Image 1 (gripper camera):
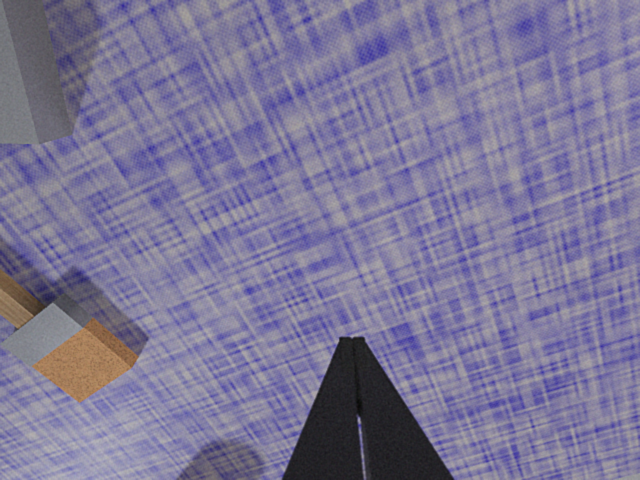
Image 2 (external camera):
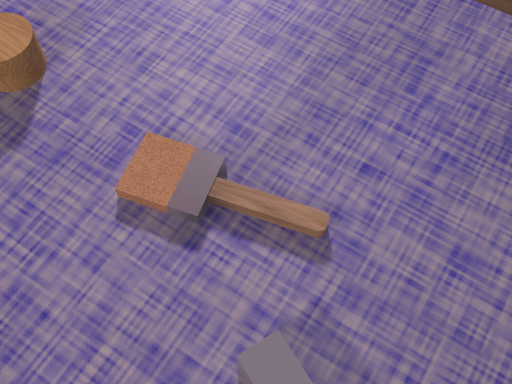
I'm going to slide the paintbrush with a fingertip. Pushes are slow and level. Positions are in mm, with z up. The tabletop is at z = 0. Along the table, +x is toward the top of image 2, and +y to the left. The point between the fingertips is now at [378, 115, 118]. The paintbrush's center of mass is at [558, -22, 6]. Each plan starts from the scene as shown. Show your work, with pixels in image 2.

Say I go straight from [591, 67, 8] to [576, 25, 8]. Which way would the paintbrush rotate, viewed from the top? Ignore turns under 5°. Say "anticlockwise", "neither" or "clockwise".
Center of mass: [204, 186]
Path: [99, 150] to [148, 166]
Looking along the push, its line passes 1 mm left of the center of mass.
That leaves almost no lever to turn it.
Answer: neither

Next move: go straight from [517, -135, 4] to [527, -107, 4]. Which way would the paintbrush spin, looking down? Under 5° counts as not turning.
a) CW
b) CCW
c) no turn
Center of mass: [204, 186]
Path: [347, 234] to [311, 223]
The line of the push goes through the center of mass.
That leaves almost no lever to turn it.
Answer: c

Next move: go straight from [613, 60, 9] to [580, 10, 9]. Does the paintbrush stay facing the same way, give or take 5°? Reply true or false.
Center of mass: [204, 186]
Path: [111, 129] to [166, 162]
Looking along the push, its line passes 1 mm left of the center of mass.
That leaves almost no lever to turn it.
Answer: true
